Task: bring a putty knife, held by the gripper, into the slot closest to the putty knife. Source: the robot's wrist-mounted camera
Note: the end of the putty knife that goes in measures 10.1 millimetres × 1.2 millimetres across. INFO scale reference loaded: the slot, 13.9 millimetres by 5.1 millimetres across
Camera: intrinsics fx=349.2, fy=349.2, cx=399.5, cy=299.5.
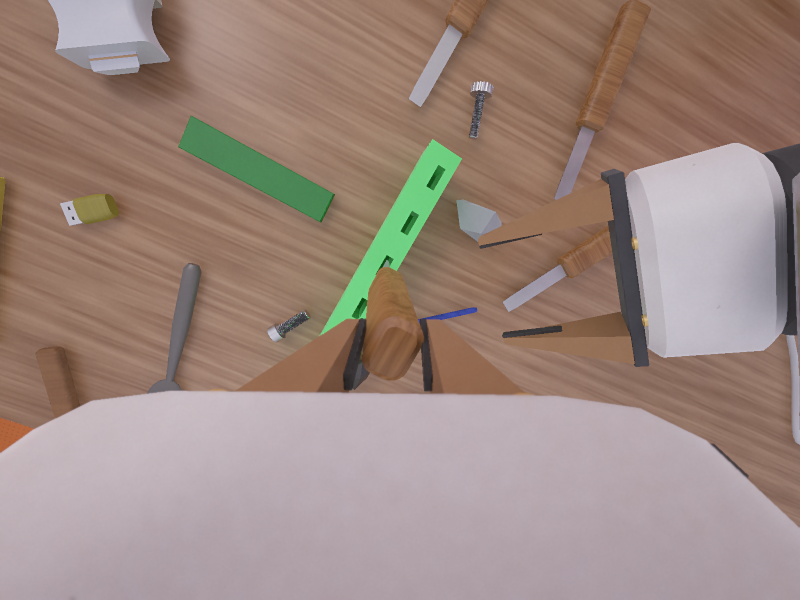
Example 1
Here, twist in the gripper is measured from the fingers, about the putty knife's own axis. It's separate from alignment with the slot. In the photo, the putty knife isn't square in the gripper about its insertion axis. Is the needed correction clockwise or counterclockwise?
Counterclockwise
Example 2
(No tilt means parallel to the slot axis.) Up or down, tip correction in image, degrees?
Down 3°
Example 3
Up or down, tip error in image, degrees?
Up 3°
